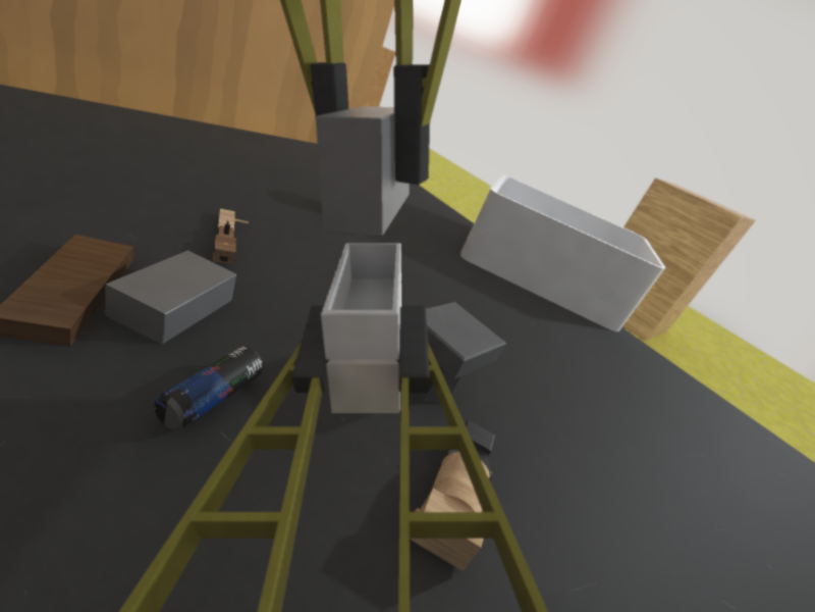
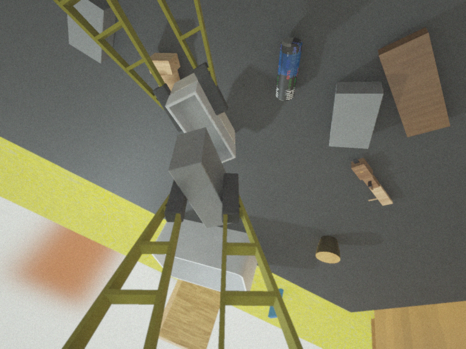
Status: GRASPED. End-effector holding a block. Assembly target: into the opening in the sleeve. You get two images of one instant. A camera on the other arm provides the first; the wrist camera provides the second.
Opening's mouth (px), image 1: (367,272)
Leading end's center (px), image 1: (372,211)
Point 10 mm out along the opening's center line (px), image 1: (366,243)
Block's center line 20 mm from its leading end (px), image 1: (371,148)
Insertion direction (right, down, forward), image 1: [0.00, 0.88, 0.48]
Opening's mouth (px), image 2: (203,134)
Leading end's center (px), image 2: (207,162)
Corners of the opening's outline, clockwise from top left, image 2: (168,107), (194,94), (232,157), (210,165)
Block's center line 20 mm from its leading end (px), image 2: (205,185)
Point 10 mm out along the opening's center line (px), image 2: (202,142)
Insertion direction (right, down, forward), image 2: [-0.02, -0.66, 0.75]
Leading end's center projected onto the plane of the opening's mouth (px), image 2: (209,146)
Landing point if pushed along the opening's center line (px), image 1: (374,259)
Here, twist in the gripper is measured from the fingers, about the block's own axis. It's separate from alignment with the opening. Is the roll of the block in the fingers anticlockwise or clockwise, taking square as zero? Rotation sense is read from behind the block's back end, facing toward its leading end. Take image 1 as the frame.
Anticlockwise
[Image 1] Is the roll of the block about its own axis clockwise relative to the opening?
Yes
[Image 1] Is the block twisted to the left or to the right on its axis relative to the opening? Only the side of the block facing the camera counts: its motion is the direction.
Left
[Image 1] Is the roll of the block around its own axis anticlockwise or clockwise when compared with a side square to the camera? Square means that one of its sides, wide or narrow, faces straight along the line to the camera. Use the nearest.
Clockwise
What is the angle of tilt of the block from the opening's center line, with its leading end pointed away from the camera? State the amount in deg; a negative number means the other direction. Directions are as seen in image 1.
-1
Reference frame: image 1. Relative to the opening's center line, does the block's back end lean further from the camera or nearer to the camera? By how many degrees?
Further, 1°
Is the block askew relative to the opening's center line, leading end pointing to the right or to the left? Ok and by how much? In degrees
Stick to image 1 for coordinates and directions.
Left, 1°
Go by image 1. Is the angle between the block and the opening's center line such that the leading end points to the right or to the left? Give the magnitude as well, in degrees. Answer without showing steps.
Left, 1°
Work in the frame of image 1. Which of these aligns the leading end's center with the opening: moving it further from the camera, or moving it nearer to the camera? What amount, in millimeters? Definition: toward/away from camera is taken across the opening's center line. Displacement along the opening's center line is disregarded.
Nearer, 10.3 mm
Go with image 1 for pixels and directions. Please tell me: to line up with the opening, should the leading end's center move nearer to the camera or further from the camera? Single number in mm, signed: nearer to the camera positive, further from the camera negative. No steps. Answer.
+10.3
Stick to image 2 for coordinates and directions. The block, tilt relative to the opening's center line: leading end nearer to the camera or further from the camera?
Nearer
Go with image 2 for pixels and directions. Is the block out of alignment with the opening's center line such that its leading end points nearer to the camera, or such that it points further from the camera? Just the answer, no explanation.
Nearer
